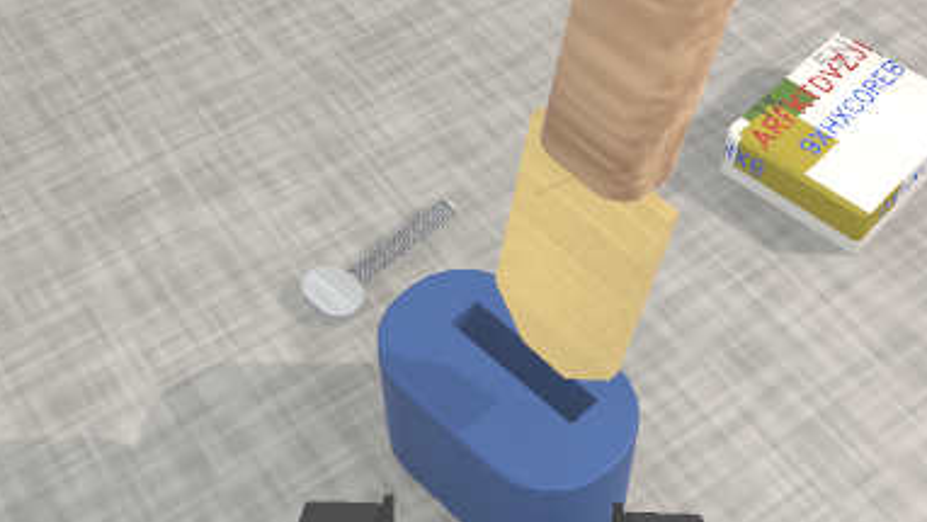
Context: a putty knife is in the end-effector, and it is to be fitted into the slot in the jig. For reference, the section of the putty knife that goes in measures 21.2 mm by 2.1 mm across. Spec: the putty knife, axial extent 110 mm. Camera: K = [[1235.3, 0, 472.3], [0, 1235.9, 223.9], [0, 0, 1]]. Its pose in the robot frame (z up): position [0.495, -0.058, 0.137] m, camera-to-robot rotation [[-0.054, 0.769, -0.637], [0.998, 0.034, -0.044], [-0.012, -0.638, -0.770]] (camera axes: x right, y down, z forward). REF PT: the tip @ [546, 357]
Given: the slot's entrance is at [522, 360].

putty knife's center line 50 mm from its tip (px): [619, 107]
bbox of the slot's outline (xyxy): [449, 301, 598, 424]
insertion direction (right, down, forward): [0.01, 0.64, 0.77]
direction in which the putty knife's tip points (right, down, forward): [-0.12, 0.63, 0.77]
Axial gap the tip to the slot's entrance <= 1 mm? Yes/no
no
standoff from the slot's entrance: 6.9 mm
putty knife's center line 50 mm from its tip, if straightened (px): [561, 103]
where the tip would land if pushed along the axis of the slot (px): [544, 384]
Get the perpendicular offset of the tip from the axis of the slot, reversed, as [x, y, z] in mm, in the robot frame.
[-3.9, -3.3, 0.0]
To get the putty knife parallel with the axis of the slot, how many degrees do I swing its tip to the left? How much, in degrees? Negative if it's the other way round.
-7.3
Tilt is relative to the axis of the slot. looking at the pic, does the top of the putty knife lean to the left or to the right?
right
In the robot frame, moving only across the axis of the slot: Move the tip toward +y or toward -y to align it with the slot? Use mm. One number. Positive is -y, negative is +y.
3.3
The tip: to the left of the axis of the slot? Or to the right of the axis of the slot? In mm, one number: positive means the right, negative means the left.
3.4
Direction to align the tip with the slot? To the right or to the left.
left
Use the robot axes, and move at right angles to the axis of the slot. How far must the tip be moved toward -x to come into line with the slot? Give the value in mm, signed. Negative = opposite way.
3.9
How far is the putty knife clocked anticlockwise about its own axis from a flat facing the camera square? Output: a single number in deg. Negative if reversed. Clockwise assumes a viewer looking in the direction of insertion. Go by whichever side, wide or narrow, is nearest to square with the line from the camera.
-29.6
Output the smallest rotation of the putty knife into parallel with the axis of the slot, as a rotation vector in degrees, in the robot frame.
[7, 0, 0]
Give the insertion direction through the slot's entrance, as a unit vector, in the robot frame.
[0.00, 0.00, -1.00]
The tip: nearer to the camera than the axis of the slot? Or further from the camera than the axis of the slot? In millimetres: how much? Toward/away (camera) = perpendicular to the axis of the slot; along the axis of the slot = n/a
nearer, 3.9 mm
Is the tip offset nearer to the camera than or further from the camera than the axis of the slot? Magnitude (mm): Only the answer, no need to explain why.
nearer, 3.9 mm
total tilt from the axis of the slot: 7.3 degrees
